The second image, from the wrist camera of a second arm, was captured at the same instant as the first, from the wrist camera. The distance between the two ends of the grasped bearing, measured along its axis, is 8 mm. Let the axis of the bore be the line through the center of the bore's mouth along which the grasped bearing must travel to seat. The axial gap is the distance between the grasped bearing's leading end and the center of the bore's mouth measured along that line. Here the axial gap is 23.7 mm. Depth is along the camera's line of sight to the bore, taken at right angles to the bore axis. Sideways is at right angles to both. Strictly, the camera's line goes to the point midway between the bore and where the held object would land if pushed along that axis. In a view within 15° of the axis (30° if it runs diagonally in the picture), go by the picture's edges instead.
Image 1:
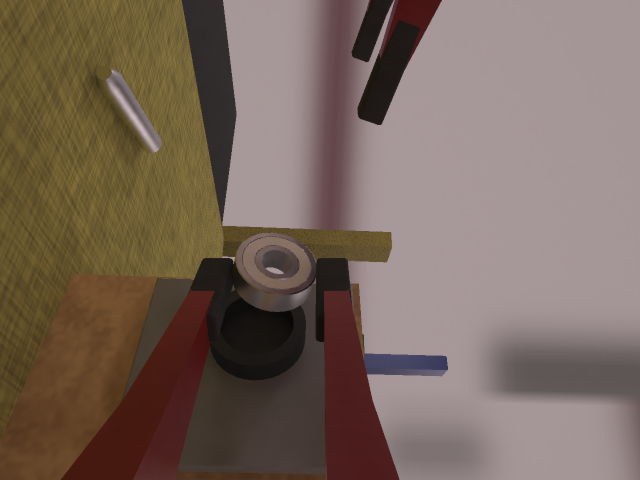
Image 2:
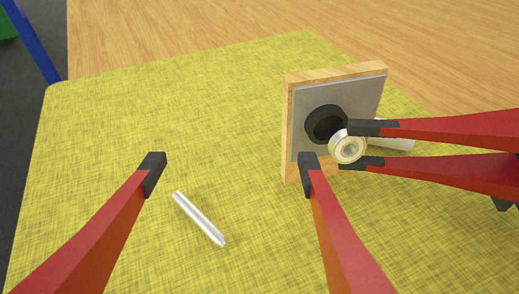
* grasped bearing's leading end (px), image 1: (272, 279)
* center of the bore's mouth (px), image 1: (257, 322)
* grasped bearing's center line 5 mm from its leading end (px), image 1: (275, 268)
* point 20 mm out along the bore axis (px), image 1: (254, 283)
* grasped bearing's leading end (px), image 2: (344, 143)
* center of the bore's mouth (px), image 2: (328, 128)
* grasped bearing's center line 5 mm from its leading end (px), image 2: (347, 147)
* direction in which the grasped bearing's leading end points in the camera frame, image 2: [-0.20, -0.49, 0.85]
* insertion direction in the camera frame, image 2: [-0.22, -0.65, 0.73]
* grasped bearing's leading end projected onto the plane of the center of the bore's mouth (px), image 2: (330, 122)
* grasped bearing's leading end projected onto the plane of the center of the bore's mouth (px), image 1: (273, 325)
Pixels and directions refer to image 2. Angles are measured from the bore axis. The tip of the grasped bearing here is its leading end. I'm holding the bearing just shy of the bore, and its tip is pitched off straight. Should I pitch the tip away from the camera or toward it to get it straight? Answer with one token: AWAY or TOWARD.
TOWARD
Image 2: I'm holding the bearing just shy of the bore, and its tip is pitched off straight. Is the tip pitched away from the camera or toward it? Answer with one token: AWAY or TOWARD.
AWAY
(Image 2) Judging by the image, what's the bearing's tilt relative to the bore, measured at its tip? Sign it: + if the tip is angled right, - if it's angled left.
-5°
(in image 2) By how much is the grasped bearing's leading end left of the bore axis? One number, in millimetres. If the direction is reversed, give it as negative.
-3.6
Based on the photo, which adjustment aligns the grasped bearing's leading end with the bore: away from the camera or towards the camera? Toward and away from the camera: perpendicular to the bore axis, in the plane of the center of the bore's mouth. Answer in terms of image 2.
away
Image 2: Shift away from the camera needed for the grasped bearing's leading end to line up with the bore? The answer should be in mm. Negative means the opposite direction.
4.2
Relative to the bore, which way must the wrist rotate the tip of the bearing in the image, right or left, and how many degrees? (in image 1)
Right, 11 degrees
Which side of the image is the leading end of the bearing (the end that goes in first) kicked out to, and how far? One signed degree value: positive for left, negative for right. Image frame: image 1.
11°
